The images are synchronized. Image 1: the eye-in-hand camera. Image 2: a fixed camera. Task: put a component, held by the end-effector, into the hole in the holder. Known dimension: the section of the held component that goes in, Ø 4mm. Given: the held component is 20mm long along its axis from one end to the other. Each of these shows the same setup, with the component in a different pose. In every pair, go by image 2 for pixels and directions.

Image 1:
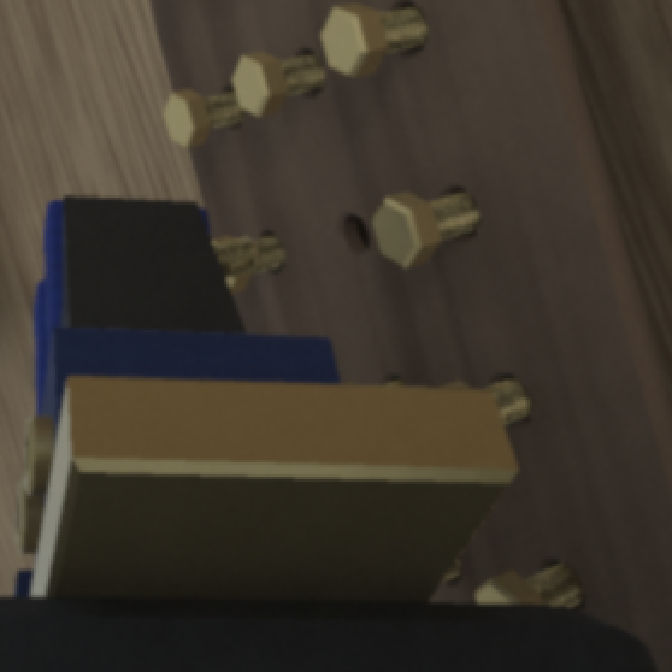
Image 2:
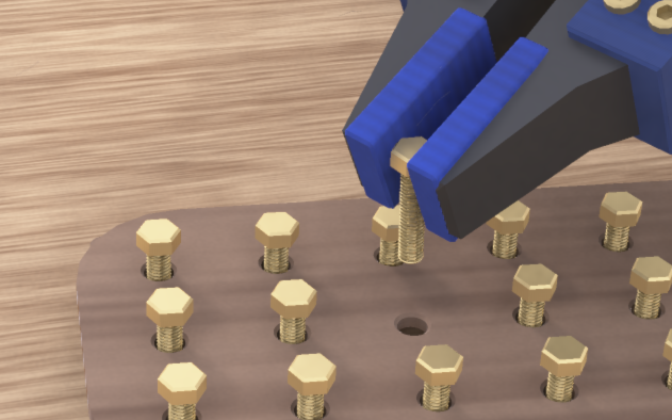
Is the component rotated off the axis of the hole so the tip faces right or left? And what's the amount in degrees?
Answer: right, 2 degrees

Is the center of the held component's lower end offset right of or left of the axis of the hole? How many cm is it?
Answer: left, 0.1 cm

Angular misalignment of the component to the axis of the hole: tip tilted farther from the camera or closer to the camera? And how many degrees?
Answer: farther, 1 degree

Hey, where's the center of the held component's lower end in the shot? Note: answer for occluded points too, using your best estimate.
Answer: (410, 256)

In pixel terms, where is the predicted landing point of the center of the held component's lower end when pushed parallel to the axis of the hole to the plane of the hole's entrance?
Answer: (405, 325)

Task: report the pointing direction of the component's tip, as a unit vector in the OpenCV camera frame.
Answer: [-0.01, 0.81, 0.58]

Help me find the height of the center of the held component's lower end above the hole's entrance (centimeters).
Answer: 1.4 cm

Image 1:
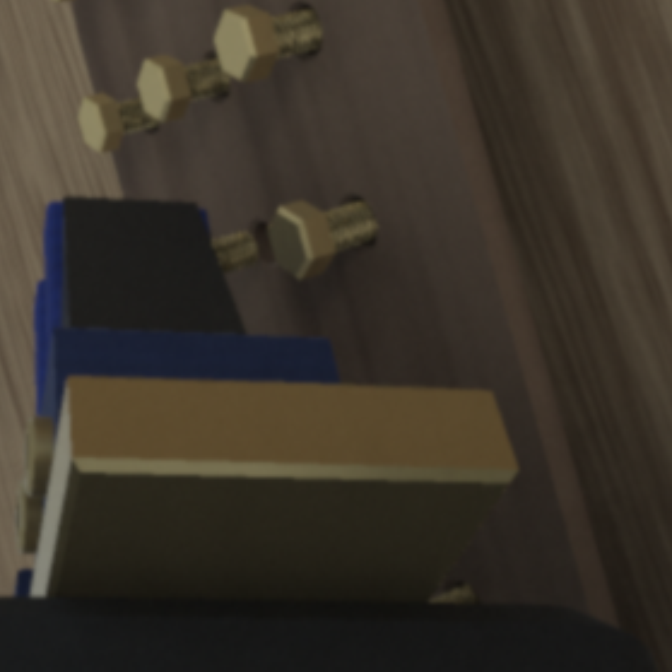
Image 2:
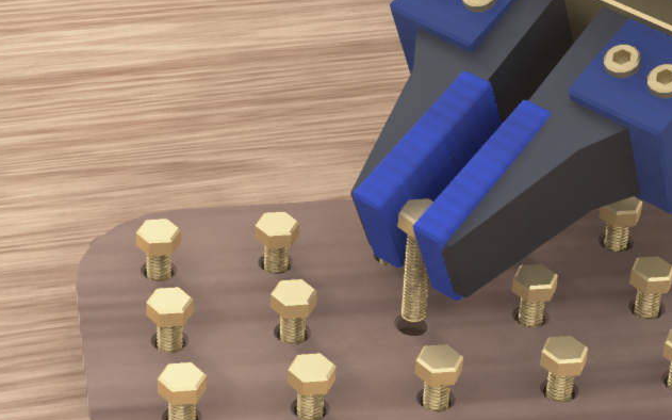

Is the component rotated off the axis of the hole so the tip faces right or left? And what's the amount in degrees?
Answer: 0 degrees

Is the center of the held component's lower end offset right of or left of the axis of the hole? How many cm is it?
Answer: 0.0 cm

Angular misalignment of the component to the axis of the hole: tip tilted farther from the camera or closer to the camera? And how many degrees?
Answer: 0 degrees

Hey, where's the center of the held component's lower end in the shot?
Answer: (413, 314)

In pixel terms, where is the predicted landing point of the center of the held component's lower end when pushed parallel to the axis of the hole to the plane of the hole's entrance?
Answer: (412, 324)

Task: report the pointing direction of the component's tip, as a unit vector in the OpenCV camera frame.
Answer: [-0.04, 0.82, 0.57]

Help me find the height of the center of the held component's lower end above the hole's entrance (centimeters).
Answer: 0.2 cm

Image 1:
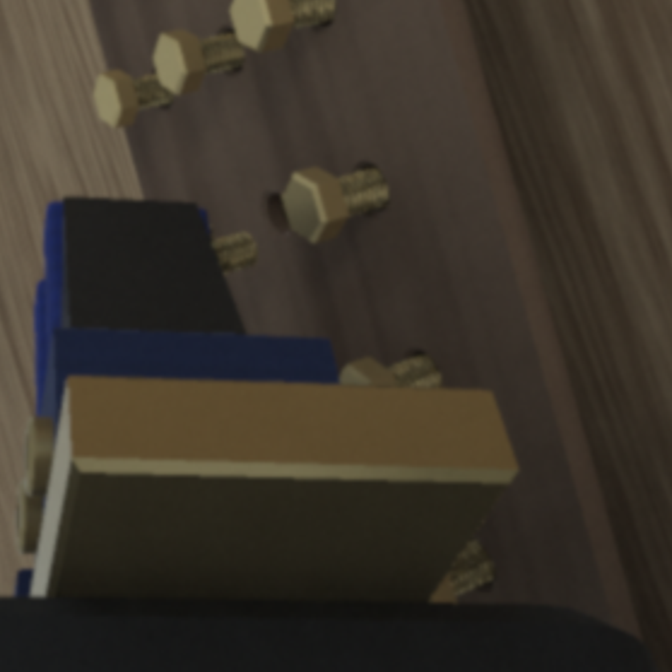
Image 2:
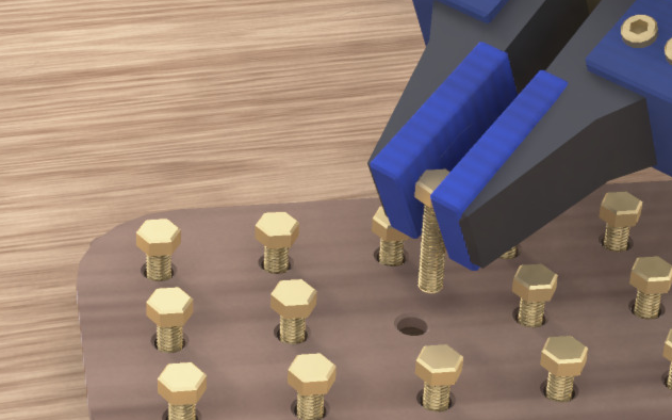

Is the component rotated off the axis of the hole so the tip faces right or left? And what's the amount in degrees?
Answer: 0 degrees

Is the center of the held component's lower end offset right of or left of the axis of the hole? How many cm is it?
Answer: right, 0.2 cm

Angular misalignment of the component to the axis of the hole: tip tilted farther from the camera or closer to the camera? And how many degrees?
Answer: 0 degrees

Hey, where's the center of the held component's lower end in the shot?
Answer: (430, 286)

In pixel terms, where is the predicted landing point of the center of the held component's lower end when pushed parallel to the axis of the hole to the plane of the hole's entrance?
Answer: (427, 315)

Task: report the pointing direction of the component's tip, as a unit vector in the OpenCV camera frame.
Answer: [-0.04, 0.82, 0.57]

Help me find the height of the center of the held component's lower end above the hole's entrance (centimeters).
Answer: 0.6 cm

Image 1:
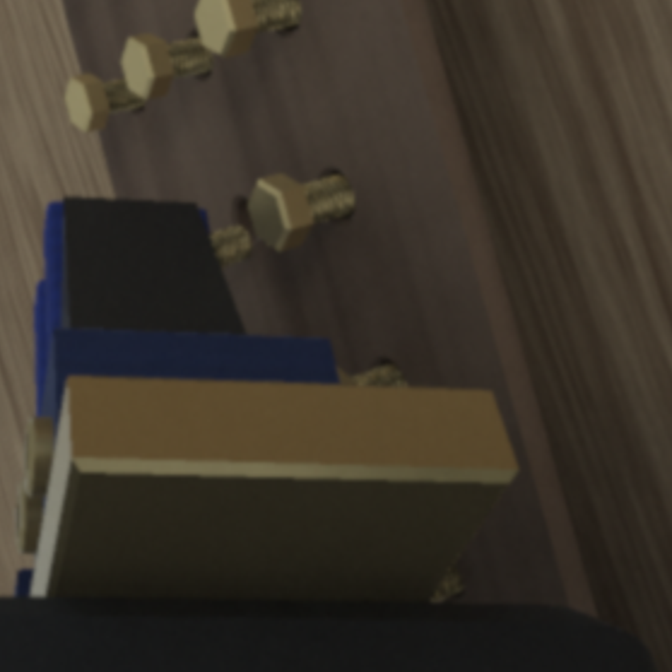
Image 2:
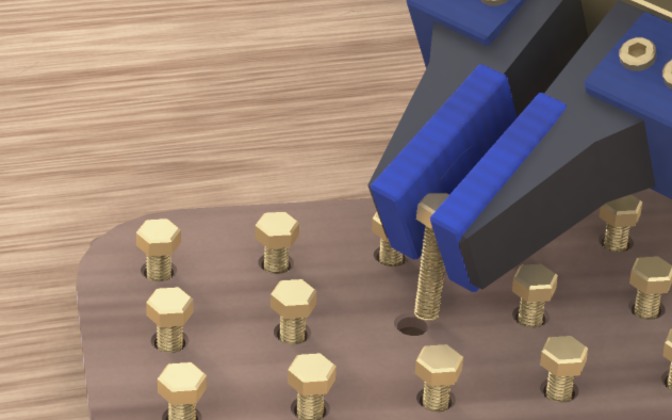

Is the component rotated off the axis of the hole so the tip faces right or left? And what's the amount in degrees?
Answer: left, 2 degrees

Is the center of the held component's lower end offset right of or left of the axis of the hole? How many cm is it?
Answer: right, 0.2 cm

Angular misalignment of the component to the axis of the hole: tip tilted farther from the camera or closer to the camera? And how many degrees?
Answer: closer, 6 degrees

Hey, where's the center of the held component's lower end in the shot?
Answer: (426, 314)

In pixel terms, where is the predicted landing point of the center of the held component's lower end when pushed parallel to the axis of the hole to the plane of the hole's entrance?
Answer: (425, 321)

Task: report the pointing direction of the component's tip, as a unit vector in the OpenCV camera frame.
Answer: [-0.09, 0.88, 0.48]

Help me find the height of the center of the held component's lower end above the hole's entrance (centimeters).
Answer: 0.1 cm
